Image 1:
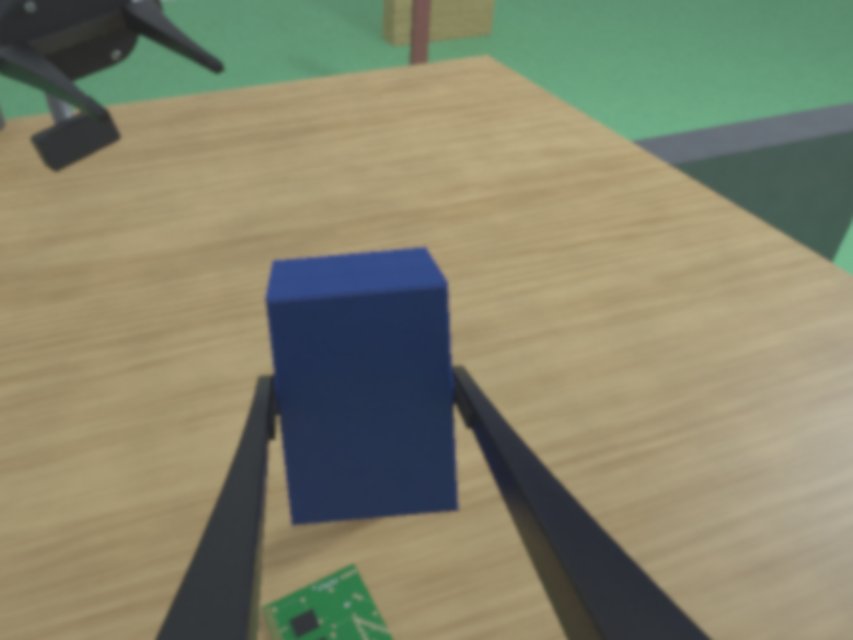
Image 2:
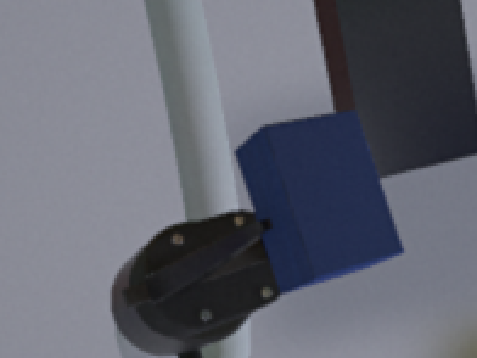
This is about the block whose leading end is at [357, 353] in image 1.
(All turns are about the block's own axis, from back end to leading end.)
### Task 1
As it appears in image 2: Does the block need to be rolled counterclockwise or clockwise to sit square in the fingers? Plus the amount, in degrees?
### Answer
2.9 degrees counterclockwise
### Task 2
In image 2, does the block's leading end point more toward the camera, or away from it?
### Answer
toward
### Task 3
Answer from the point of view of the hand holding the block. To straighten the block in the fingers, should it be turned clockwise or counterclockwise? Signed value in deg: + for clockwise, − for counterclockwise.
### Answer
2.9
